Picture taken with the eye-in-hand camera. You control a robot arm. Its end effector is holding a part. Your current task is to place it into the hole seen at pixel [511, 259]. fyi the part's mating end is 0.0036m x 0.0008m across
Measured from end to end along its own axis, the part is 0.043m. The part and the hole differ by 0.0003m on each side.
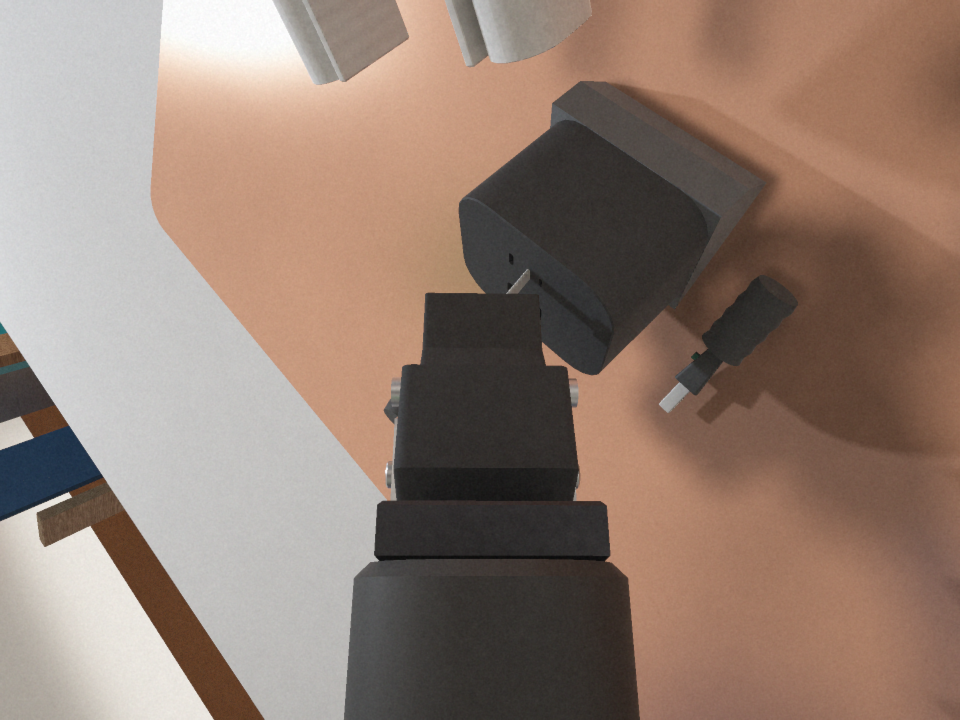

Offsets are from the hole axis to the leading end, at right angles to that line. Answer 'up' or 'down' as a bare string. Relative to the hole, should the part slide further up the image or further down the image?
up
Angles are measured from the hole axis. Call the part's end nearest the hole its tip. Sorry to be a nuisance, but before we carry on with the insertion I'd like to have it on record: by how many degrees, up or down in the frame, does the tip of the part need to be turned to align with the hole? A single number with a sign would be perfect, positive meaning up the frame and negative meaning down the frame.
-7.2°
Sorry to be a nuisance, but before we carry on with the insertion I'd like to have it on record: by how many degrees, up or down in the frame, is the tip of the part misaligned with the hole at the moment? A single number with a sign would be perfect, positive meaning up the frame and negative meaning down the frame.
+7.2°
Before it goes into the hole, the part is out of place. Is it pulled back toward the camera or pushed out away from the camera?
Pulled back
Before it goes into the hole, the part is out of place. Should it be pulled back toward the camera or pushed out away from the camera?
Pushed out
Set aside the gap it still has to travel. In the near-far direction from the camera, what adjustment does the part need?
Move it farther from the camera.
